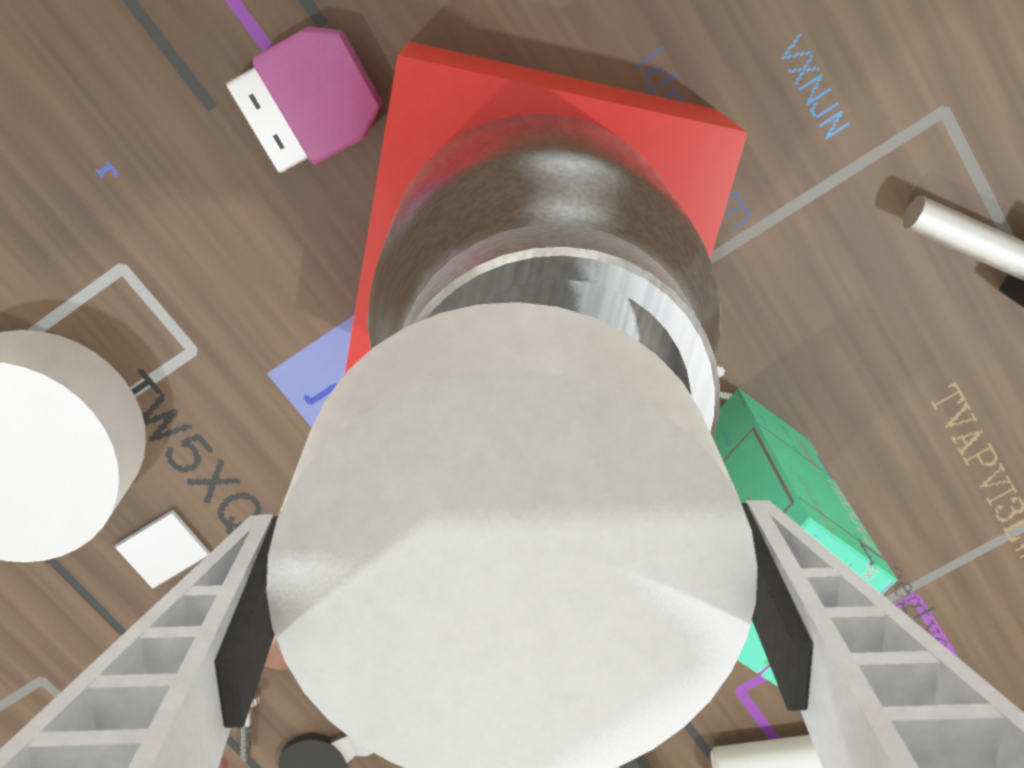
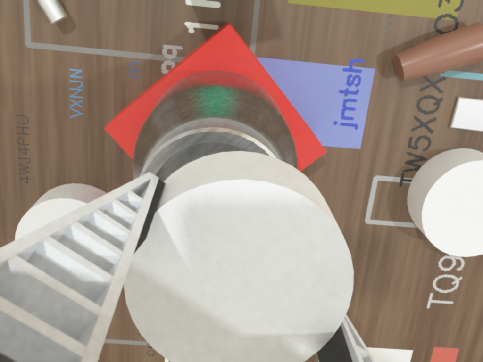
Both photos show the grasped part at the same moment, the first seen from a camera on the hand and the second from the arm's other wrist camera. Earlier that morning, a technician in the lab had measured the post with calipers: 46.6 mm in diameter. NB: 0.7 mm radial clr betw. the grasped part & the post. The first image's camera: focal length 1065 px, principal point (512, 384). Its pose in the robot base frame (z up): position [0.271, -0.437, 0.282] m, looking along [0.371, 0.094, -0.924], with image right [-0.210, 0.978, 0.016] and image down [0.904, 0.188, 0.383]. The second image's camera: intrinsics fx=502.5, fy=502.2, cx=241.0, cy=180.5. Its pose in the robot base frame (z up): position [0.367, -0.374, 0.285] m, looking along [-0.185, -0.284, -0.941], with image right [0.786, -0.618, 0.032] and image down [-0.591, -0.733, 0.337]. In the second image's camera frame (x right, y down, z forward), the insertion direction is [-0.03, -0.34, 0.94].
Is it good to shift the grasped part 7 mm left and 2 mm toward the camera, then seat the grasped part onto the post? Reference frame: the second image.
Yes. It's already straight, so go ahead.

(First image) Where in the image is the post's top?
(555, 410)

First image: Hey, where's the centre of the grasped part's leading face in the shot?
(509, 500)

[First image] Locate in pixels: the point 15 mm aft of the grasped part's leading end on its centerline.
(511, 566)

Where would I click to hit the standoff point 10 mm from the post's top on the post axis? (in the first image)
(559, 441)

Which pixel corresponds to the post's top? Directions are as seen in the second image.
(213, 204)

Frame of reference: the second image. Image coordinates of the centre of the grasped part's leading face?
(237, 244)

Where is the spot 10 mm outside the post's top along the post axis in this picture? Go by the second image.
(212, 217)

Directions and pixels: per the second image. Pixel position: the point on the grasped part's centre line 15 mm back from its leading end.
(238, 273)

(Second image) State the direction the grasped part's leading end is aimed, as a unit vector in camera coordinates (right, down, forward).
[-0.03, -0.34, 0.94]

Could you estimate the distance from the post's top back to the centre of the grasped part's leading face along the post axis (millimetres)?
22

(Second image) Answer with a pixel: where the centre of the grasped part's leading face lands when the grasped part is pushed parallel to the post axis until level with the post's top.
(235, 211)

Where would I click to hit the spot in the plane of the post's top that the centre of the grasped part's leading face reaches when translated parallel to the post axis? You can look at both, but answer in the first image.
(507, 425)

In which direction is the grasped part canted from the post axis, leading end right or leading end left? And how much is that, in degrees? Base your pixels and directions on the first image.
0 degrees
